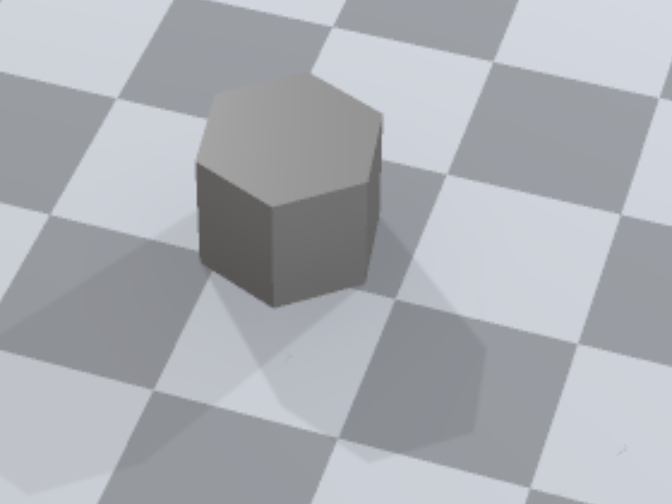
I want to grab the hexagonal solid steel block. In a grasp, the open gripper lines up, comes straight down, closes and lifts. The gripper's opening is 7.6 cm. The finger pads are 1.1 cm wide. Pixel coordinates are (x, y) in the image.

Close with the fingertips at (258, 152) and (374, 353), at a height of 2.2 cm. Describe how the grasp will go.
A finger hits the hexagonal solid steel block on the way in.
